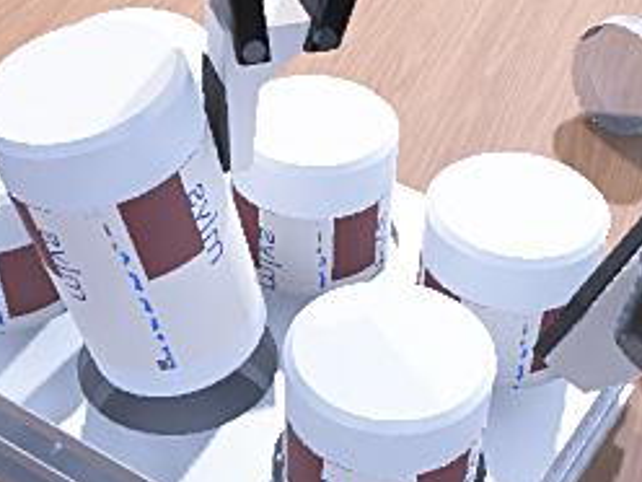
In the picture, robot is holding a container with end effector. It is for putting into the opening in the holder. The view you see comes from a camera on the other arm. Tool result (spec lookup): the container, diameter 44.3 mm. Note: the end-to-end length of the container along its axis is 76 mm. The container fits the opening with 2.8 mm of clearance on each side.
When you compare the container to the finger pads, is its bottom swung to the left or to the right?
Right
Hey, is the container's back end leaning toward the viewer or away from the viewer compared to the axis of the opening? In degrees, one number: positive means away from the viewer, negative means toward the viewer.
-1
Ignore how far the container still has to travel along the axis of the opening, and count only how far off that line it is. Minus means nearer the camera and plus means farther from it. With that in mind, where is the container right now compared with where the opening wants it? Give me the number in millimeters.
+4.7 mm
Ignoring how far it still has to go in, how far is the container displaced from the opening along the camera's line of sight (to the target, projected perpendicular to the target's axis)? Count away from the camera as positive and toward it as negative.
+4.7 mm
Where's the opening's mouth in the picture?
(178, 359)
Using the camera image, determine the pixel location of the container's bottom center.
(181, 332)
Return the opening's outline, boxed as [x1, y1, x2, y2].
[77, 291, 278, 435]
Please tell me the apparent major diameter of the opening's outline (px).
201
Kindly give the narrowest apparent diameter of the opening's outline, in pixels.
142
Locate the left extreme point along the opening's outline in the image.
(77, 369)
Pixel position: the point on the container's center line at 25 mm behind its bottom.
(152, 261)
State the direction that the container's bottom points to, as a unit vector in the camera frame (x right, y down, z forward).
[0.15, 0.63, 0.76]
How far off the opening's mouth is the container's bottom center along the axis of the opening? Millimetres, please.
4.7 mm
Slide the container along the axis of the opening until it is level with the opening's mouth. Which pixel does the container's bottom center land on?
(182, 345)
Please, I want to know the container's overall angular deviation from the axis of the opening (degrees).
12
